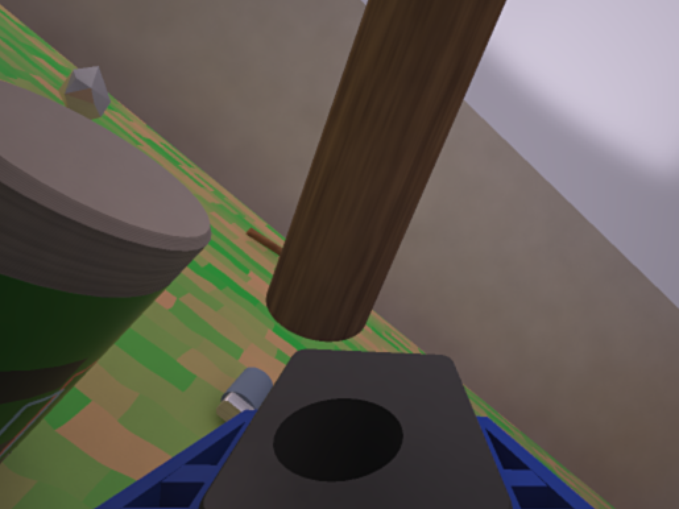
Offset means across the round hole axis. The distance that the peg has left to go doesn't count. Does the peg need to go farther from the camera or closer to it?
Closer to the camera, by 4.3 mm.
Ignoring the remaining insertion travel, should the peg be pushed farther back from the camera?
No.
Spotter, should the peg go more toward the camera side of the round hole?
Yes
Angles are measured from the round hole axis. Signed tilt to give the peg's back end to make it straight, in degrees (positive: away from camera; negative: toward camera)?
+20°
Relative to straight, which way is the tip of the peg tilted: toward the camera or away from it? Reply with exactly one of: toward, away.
away
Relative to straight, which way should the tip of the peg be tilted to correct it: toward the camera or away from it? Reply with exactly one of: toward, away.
toward
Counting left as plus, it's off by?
4.4 mm
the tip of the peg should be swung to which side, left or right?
right
